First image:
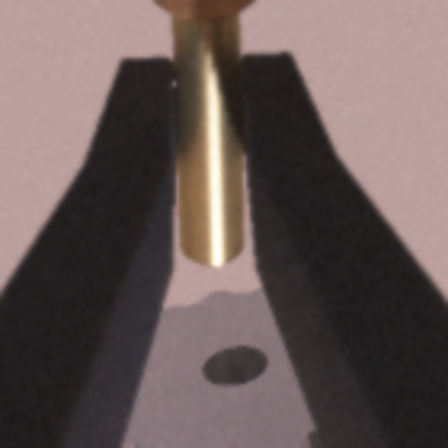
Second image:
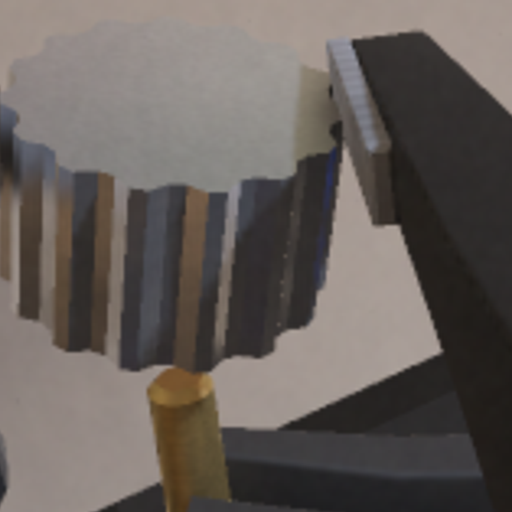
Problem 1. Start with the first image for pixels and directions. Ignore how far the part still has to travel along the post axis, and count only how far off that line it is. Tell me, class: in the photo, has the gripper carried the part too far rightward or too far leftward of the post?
It has carried it too far rightward.
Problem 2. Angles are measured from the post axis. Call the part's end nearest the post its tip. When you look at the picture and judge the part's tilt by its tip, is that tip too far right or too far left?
The tip is too far left.
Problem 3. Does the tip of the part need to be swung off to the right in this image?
Yes.
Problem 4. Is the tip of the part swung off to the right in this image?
No.
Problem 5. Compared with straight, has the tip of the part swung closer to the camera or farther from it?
farther
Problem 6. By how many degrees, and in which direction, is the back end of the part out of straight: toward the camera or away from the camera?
13°, toward the camera
